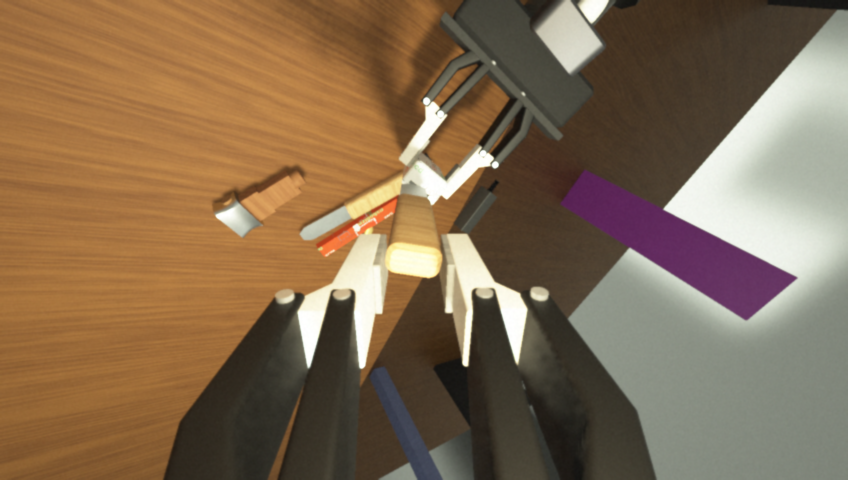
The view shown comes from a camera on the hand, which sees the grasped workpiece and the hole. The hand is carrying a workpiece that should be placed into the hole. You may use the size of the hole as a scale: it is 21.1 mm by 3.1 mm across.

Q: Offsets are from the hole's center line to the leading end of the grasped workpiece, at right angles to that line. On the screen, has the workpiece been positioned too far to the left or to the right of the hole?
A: It has been positioned too far to the left.
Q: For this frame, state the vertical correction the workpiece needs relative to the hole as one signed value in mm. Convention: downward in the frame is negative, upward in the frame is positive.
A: -3 mm
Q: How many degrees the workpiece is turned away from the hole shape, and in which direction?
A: 29° counterclockwise
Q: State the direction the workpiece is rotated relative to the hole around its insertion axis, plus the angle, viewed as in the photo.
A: counterclockwise, 29°
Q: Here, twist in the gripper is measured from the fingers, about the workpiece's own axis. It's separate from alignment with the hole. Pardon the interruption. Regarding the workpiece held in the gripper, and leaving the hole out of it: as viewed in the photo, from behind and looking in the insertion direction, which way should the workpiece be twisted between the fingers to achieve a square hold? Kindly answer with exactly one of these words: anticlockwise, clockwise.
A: anticlockwise
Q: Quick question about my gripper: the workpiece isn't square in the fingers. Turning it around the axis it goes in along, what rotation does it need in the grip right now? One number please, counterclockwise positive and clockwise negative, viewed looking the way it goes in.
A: 10°
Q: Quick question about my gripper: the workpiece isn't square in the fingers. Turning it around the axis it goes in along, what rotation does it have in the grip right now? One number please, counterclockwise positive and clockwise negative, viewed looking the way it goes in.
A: -10°
